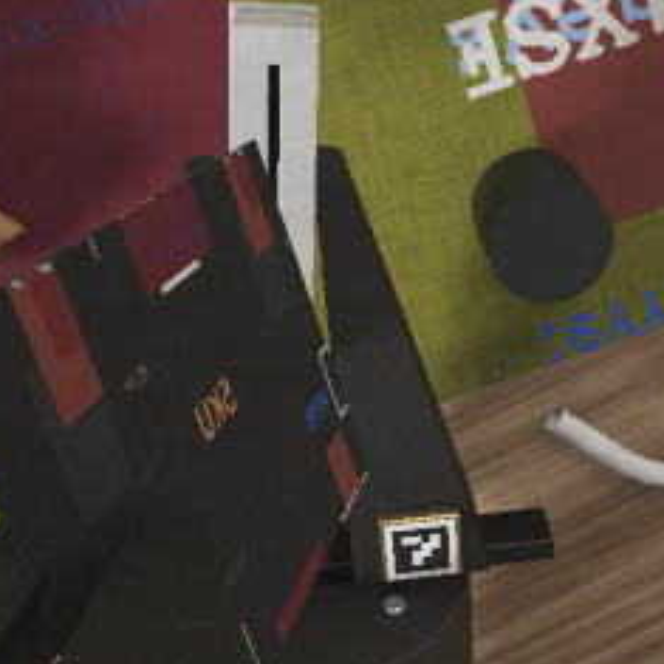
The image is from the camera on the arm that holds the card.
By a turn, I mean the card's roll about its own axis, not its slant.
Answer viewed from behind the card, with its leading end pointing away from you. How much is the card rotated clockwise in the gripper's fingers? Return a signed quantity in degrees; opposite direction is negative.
-20.5
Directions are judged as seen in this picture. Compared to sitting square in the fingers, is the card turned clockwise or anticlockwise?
Anticlockwise
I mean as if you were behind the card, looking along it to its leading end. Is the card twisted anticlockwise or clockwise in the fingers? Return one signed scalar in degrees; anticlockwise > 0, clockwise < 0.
20.5
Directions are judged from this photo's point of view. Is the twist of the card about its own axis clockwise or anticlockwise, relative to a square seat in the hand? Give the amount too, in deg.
20.5° anticlockwise
